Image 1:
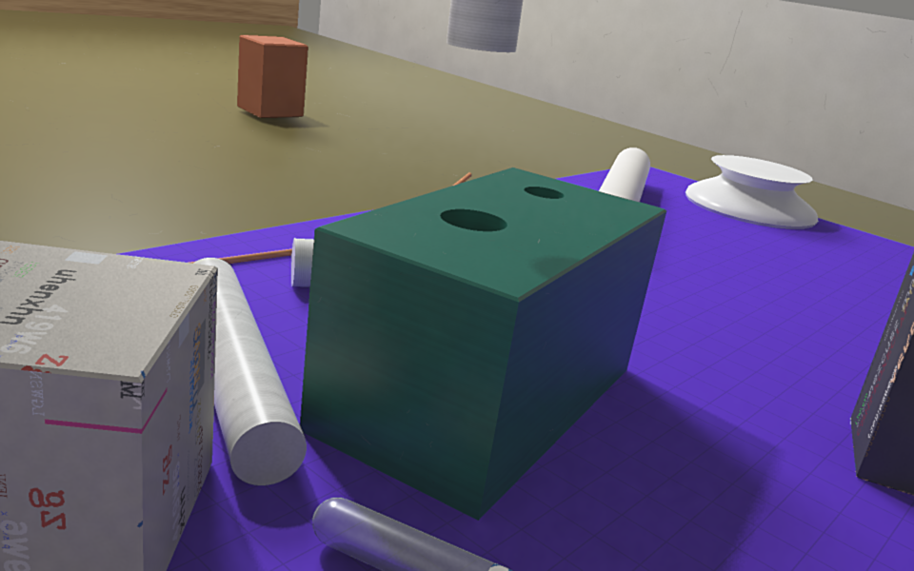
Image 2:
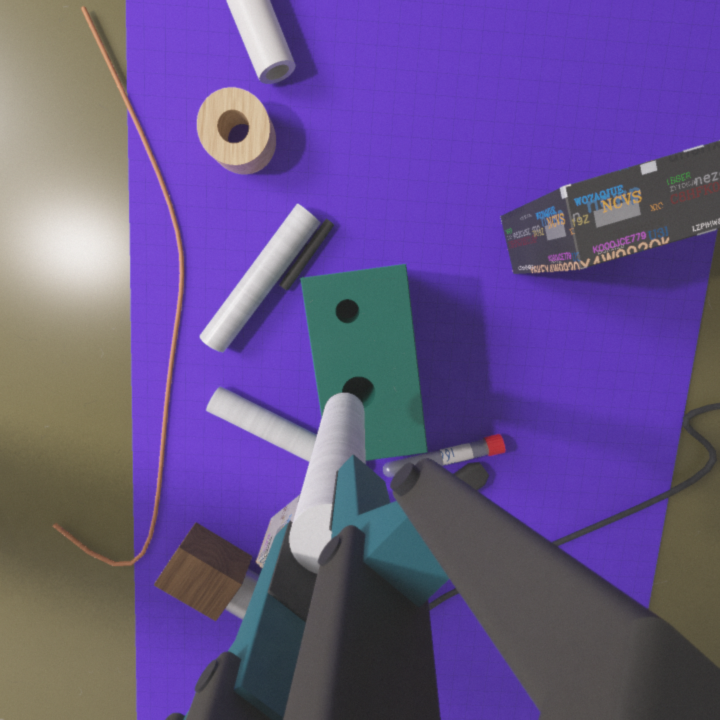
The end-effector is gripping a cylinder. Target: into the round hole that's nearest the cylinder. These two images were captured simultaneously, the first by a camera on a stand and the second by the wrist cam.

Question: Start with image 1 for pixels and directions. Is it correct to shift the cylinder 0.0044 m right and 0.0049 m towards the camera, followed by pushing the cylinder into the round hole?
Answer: Yes. It's already straight, so go ahead.
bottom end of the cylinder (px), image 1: [481, 46]
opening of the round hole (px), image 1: [473, 219]
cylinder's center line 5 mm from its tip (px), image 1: [484, 24]
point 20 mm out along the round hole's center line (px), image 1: [486, 140]
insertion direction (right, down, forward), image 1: [-0.14, 0.91, 0.38]
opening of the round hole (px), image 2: [358, 392]
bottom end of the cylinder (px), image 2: [344, 412]
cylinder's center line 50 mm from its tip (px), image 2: [338, 459]
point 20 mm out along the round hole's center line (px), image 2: [359, 402]
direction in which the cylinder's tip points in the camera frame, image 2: [0.00, -0.17, 0.98]
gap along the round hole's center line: 0.0404 m
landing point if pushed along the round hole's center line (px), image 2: [345, 390]
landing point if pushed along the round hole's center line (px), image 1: [457, 211]
